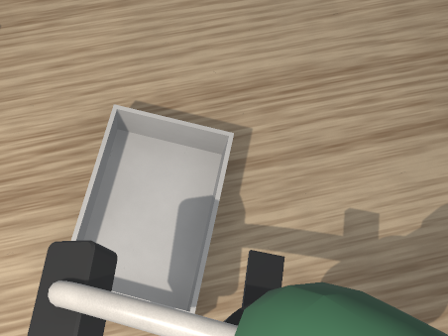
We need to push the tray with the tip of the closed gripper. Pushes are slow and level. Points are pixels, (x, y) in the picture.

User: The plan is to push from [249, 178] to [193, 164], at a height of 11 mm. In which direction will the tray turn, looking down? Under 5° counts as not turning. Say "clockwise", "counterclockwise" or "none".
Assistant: counterclockwise
